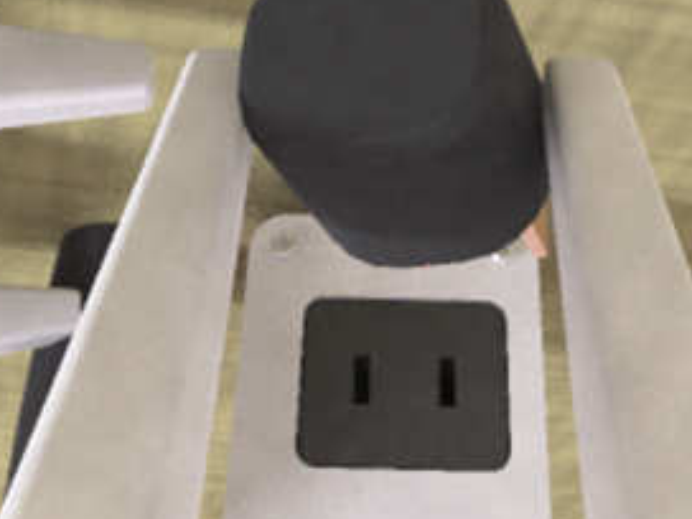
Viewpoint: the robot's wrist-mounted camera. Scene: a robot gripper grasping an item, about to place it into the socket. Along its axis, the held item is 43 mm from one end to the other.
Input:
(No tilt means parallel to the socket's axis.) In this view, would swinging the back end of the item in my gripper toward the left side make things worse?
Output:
Yes

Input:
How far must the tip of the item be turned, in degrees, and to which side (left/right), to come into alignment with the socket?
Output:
17 degrees, left

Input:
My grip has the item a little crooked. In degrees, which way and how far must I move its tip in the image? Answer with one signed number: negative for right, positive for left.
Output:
17°

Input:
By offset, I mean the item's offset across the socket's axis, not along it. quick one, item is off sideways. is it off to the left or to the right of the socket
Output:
to the right

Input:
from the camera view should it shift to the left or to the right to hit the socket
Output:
to the left

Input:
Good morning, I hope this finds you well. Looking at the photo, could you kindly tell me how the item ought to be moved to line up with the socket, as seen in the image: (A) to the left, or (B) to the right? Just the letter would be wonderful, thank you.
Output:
A

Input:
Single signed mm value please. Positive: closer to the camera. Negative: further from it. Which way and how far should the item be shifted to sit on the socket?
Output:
-4

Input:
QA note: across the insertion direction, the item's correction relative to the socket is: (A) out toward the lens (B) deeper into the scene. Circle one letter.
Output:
B

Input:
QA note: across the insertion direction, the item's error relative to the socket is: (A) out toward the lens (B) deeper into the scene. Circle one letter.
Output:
A
